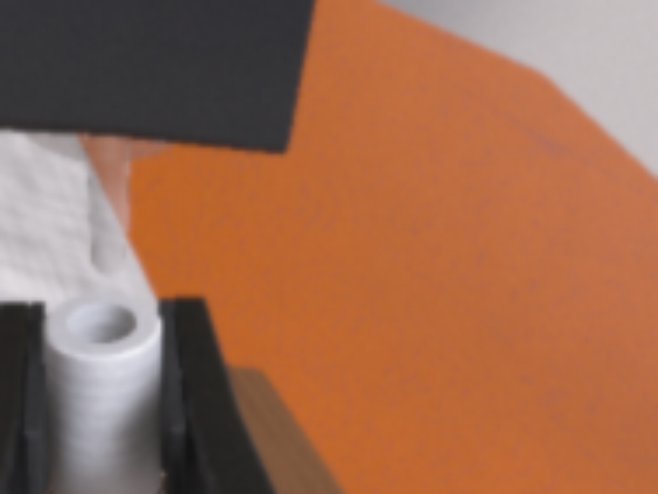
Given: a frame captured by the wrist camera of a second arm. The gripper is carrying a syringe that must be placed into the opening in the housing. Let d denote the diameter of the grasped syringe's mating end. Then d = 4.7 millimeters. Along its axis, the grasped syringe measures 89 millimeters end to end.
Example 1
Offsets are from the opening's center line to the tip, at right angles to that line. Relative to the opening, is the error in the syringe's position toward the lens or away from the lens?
Toward the lens

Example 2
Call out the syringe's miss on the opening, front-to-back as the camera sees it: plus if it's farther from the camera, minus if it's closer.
-3 mm

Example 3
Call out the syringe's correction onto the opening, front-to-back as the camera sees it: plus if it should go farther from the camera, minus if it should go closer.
+3 mm

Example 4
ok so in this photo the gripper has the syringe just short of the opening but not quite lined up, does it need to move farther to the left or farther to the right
farther to the left

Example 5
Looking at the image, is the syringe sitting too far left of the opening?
No

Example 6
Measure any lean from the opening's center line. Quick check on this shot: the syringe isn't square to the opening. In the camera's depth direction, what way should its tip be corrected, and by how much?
Toward the camera, 15°

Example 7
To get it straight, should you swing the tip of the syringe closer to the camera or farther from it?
closer

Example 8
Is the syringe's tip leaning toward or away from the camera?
It's leaning away from the camera.
